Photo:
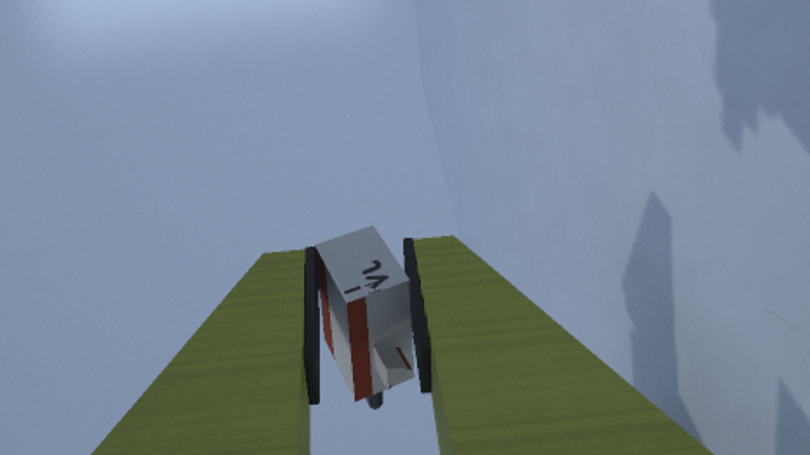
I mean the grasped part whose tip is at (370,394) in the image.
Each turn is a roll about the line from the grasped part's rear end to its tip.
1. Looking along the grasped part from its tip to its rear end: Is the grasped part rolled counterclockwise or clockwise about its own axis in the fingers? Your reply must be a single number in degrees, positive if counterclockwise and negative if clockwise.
-19
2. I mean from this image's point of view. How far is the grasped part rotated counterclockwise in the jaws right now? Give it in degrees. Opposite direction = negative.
19
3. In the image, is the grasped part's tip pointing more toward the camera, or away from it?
Away
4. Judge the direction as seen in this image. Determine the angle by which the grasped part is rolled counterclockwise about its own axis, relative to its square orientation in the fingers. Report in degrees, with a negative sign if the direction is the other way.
19
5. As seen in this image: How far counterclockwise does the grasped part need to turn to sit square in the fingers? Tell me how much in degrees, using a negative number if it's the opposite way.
-19
